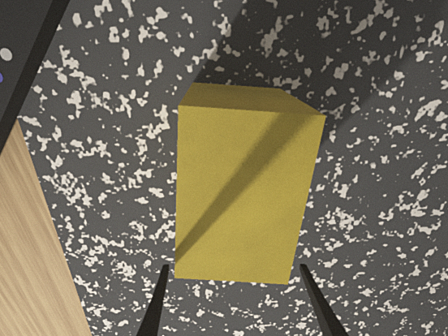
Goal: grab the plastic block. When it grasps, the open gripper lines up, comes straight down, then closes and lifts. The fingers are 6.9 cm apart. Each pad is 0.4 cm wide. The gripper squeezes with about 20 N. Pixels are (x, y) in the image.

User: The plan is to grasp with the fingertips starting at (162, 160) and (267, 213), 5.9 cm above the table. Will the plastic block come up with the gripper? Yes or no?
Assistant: No
